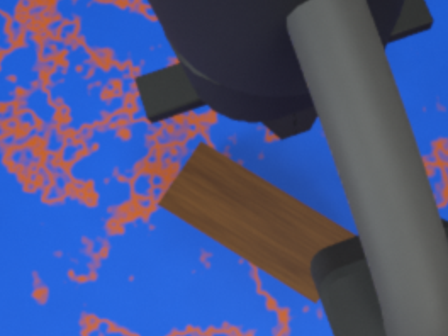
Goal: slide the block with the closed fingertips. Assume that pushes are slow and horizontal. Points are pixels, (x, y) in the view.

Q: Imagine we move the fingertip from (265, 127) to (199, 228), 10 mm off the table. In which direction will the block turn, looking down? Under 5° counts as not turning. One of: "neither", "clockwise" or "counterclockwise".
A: counterclockwise
